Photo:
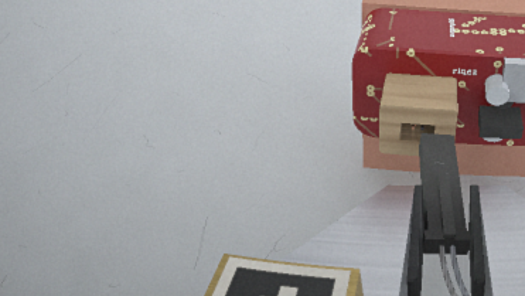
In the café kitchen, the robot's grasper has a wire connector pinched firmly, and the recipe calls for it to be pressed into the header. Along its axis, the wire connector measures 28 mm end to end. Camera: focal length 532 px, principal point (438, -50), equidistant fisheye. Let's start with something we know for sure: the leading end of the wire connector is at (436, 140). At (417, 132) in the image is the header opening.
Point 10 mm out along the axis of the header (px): (414, 164)
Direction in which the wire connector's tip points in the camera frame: [-0.07, -0.42, 0.90]
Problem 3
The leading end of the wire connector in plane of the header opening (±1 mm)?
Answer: Yes
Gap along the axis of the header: 0.6 mm
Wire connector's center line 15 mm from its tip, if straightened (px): (434, 189)
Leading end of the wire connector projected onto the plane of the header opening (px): (436, 138)
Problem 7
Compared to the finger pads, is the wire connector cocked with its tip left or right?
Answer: Left
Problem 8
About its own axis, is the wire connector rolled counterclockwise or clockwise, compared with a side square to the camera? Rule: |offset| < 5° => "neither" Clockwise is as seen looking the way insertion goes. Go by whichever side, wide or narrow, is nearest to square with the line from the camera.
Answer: Clockwise
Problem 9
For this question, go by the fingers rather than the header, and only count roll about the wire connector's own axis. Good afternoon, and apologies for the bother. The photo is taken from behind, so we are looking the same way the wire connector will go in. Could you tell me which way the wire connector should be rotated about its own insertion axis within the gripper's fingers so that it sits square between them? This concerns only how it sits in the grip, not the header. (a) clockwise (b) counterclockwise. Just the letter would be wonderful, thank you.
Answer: b
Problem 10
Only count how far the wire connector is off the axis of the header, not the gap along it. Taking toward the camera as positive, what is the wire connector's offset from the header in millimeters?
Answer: -1.4 mm
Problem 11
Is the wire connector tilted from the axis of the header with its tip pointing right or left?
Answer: Left
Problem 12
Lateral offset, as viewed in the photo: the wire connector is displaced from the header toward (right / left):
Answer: Right
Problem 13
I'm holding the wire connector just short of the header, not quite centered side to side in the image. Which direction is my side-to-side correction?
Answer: Leftward.
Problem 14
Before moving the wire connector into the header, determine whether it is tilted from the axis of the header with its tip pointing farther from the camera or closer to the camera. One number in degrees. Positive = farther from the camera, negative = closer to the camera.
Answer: -4
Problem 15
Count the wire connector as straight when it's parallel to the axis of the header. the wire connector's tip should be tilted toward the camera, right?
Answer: no
